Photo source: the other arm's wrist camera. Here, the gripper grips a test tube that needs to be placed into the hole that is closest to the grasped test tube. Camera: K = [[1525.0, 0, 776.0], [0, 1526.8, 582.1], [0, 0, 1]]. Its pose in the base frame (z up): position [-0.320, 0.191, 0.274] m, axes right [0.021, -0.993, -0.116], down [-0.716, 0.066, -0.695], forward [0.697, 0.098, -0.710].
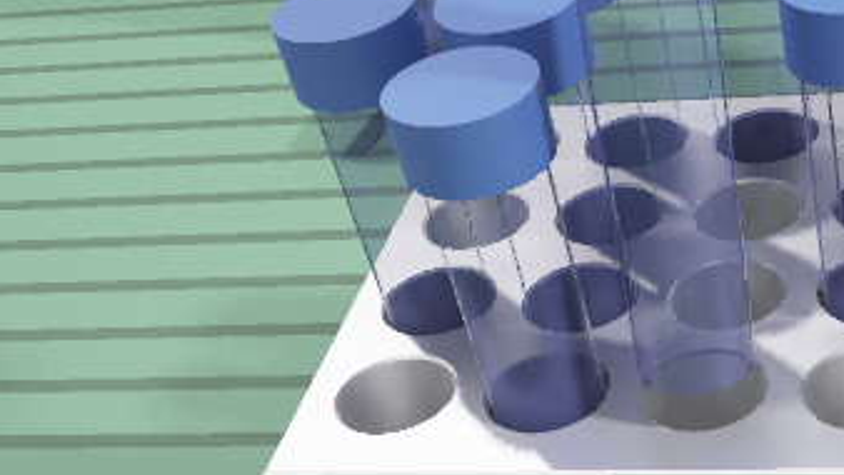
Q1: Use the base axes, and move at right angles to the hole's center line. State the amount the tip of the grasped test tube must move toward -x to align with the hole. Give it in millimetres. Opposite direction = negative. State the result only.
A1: -1.1
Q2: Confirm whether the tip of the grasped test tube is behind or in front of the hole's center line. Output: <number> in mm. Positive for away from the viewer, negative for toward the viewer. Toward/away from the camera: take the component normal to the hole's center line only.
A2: -1.0
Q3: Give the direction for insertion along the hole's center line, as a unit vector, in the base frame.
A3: [0.00, 0.00, -1.00]
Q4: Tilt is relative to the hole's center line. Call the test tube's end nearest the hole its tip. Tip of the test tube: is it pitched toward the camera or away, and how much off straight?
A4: Toward, 6°
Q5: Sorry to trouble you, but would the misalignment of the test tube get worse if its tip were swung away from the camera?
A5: No
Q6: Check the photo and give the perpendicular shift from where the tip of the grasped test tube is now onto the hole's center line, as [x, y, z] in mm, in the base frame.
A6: [1.1, -0.2, 0.0]
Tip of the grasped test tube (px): (697, 366)
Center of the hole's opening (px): (703, 389)
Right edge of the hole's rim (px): (764, 377)
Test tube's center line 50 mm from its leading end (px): (663, 128)
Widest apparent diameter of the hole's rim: 124 px
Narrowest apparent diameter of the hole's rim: 76 px
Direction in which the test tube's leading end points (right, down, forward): [0.09, 0.77, 0.63]
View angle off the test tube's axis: 59°
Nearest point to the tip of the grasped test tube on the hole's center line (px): (698, 362)
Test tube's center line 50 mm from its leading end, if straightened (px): (654, 143)
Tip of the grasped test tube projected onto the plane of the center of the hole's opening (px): (702, 392)
